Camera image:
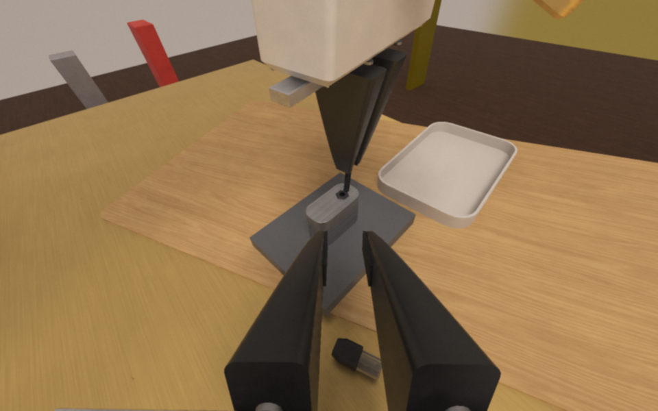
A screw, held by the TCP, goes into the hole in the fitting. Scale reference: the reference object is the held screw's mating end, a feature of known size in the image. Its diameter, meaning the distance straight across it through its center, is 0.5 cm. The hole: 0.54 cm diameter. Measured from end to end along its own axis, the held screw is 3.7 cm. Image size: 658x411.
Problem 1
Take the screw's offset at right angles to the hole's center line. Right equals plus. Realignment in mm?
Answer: -3.5 mm
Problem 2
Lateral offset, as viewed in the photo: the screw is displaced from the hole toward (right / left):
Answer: Right
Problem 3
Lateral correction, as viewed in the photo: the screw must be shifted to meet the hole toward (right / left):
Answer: Left
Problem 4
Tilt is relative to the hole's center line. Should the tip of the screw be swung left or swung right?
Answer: It should be swung right.
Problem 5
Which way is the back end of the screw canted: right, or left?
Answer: It's canted right.
